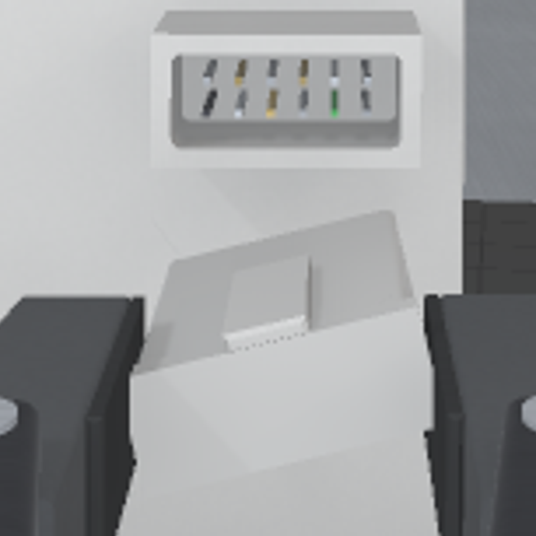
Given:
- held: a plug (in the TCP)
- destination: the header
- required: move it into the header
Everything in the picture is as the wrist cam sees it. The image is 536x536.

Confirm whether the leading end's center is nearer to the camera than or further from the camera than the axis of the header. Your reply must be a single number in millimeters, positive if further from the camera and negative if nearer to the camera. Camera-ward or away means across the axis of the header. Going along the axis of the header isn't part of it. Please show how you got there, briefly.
Leading end at x=291, y=278, header at x=286, y=101
Gap along the axis ≈ 2.4 mm
Pushed straight in, it lands at x=291, y=269
Its miss has a component of 167.4 px further from the camera
Scale that way ≈ 10.79 px/mm
Offset = 167.4 / 10.79 = 15.5 mm
=> 15.5
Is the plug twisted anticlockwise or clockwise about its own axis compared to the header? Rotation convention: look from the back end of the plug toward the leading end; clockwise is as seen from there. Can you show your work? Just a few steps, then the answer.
Across its leading end, its midline runs from x=178, y=306 to x=403, y=251
Matched to the header, that would run from x=174, y=279 to x=406, y=278
So it's rolled about 14° anticlockwise
=> Anticlockwise
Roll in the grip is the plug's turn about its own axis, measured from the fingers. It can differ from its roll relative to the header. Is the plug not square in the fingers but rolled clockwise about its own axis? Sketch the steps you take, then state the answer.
Across its leading end, its midline runs from x=178, y=306 to x=403, y=251
Square in the fingers, that would run from x=174, y=279 to x=406, y=278
So it's rolled about 14° anticlockwise
=> No
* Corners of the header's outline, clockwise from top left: x=170, y=54, x=401, y=54, x=401, y=148, x=170, y=148
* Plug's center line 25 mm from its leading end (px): x=281, y=399
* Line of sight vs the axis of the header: 13°
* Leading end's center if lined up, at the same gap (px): x=285, y=107
